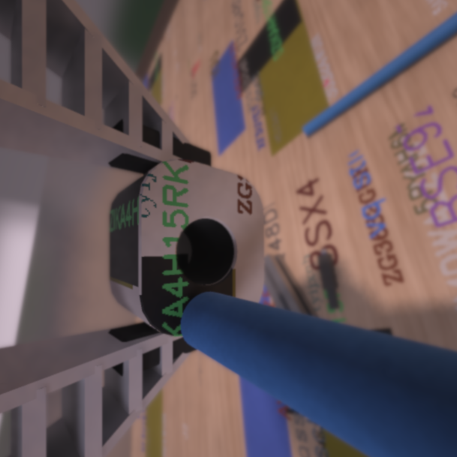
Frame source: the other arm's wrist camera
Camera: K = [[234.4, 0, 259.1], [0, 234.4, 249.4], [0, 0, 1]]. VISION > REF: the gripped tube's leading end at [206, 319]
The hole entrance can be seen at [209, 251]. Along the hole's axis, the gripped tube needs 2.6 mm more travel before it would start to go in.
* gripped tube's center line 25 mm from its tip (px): [341, 374]
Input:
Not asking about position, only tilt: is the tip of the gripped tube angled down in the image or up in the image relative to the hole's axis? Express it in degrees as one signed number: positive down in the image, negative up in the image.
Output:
0
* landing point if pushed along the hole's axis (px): [199, 316]
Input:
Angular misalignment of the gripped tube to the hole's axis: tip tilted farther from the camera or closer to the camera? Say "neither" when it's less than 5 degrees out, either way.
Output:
neither
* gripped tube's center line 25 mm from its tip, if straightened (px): [340, 374]
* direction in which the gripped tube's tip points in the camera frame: [-0.69, 0.00, 0.72]
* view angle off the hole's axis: 31 degrees
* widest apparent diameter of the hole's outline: 67 px
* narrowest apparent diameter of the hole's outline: 59 px
